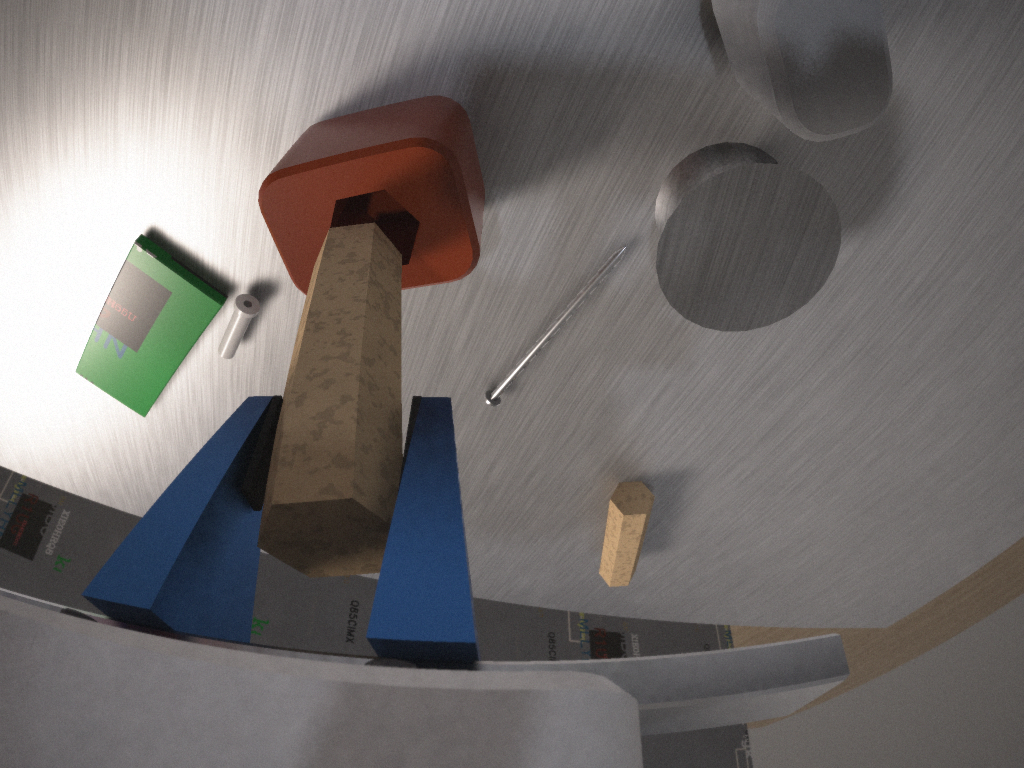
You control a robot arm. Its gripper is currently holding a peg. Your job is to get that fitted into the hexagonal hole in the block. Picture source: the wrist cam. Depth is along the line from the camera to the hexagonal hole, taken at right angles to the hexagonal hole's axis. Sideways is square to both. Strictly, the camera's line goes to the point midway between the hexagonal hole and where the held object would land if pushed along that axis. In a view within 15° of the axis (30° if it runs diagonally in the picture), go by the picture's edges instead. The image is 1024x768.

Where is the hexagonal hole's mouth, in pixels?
(373, 232)

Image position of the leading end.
(357, 259)

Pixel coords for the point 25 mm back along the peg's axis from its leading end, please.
(349, 320)

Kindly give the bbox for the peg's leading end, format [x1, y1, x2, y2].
[316, 223, 399, 294]

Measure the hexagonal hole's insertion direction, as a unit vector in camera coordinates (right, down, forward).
[0.00, -0.71, 0.71]

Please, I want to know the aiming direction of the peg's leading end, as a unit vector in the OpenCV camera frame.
[-0.15, -0.65, 0.74]

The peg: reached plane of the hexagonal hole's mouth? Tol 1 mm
No

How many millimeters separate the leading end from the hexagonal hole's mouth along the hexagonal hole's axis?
7.2 mm

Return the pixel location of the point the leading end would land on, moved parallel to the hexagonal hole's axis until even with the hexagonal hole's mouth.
(364, 243)

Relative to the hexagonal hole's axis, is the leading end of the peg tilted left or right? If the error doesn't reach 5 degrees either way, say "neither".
Left

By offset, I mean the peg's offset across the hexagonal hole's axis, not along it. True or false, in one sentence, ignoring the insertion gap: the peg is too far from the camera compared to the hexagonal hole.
True, it is too far from the camera.

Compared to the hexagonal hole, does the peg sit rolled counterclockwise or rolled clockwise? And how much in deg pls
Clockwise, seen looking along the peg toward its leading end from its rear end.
Clockwise, 10 degrees

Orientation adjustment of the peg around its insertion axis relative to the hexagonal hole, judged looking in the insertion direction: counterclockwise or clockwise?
counterclockwise

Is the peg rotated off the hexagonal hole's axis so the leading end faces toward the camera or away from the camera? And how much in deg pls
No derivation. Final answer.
Away, 7 degrees

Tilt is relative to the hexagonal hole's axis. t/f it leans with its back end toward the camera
true
